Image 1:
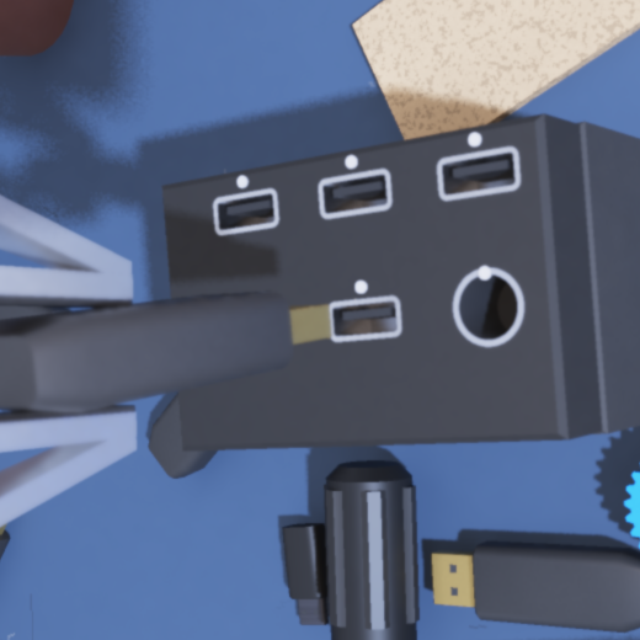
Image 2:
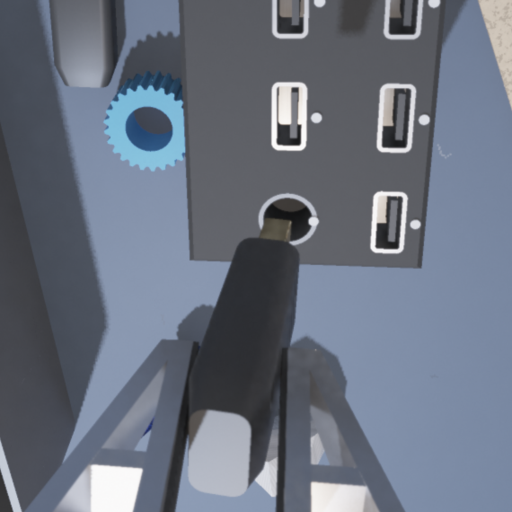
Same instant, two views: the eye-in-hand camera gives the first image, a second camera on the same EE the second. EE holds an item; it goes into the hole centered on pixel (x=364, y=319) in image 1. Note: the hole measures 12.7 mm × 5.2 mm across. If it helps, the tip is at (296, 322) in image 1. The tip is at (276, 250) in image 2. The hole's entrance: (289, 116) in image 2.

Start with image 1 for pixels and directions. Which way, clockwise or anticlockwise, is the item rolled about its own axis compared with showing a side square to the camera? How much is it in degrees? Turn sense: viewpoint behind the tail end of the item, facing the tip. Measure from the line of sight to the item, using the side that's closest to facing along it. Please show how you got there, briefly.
Across its tip, its midline runs from (295, 305) to (298, 338)
Square to the camera, that would run from (293, 306) to (299, 338)
So it's rolled about 6° clockwise
So: Clockwise, 6 degrees

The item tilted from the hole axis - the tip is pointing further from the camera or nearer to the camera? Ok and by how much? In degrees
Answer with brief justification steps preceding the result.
If it were straight, the item would be seen about 36° from end-on
It's seen about 37° from end-on
Its tail end leans 37 - 36 = 1° further from the camera, so its tip points nearer to the camera
So: Nearer, 1 degree

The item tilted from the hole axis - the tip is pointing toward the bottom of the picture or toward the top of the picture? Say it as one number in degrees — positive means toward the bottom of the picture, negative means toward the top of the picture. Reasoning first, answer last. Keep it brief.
Tip at (296, 322)
50 mm back along its center line: (12, 369)
If it were straight, that would be at (16, 330)
The difference has a component of 38.4 px toward the bottom of the picture
At about 9.57 px/mm, that's 38.4 / 9.57 = 4.0 mm
Its tail end leans asin(4.0 / 50) = 5° that way, so its tip points toward the top of the picture
So: -5

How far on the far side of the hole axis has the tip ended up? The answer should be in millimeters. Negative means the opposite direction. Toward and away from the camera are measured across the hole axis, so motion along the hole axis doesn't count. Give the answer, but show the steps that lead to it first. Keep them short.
Image 1: tip at (296, 322), hole at (364, 319)
Image 2: tip at (276, 250), hole at (289, 116)
Let g be the gap along the axis, d the offset away from image 1's camera, and s the offset downward in image 1
s ≈ 0.1 mm
In image 1 it looks 9.4 mm out along the axis: 0.54 g + 0.84 d = 9.4
In image 2 it looks 22.7 mm out along the axis: 0.37 g - 0.93 d + 0.03 s = 22.7
Solving: g = 34.2 mm, d = -10.8 mm
So: -10.8

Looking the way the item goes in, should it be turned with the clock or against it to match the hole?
Against it
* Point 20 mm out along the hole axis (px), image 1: (294, 321)
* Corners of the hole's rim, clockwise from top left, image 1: (331, 307), (395, 300), (397, 331), (334, 337)
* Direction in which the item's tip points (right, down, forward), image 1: [0.56, -0.14, 0.82]
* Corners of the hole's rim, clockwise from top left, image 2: (276, 86), (302, 86), (301, 146), (275, 145)
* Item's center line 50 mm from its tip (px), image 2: (222, 441)
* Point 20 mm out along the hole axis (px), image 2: (284, 157)
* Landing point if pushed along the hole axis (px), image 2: (285, 166)
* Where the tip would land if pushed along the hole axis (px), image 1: (420, 318)

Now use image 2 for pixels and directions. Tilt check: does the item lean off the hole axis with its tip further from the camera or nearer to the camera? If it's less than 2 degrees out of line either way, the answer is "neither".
neither

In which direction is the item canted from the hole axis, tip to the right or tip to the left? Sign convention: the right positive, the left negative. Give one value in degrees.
+5
